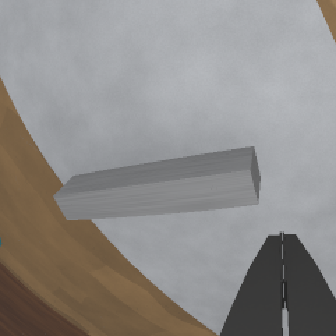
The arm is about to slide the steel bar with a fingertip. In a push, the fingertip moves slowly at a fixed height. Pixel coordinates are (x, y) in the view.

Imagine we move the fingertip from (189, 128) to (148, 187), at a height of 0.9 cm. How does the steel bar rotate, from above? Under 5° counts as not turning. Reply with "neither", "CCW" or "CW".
CW
